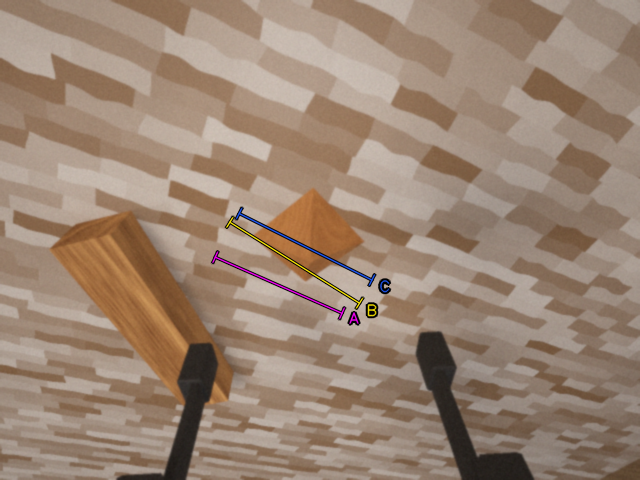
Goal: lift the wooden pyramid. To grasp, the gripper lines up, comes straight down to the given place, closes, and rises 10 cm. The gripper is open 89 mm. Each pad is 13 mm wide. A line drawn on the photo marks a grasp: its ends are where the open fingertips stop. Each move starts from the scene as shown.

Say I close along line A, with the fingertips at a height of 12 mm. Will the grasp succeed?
No

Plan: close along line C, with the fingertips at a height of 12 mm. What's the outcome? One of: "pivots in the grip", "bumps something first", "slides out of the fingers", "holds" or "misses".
slides out of the fingers
